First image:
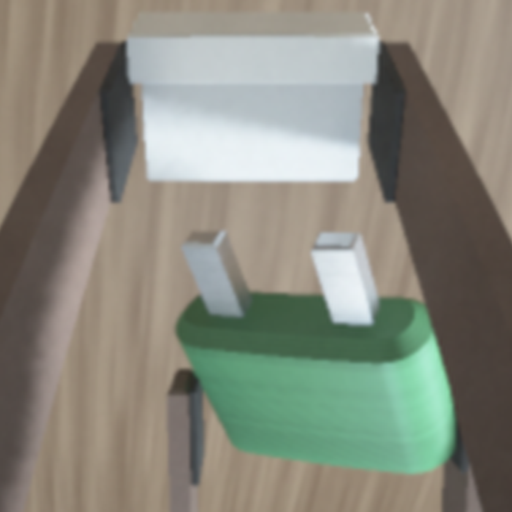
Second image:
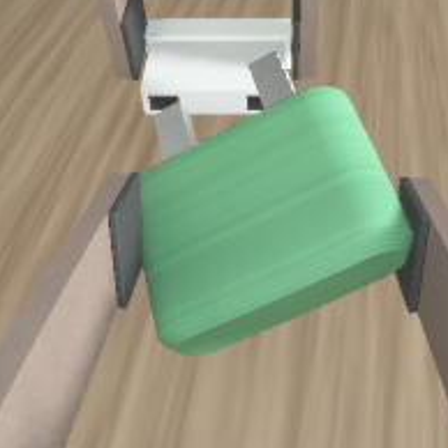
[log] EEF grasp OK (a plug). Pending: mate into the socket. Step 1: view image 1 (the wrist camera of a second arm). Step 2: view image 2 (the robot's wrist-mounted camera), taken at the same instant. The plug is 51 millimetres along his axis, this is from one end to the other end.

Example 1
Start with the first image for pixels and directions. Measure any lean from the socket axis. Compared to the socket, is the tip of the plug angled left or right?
Left.
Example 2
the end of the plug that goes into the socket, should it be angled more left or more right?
right
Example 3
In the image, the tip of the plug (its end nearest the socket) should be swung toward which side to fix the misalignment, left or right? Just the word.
right
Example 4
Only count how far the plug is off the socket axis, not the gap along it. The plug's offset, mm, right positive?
2.1 mm
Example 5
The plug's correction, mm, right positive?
-2.1 mm
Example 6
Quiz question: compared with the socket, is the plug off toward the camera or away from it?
Toward it
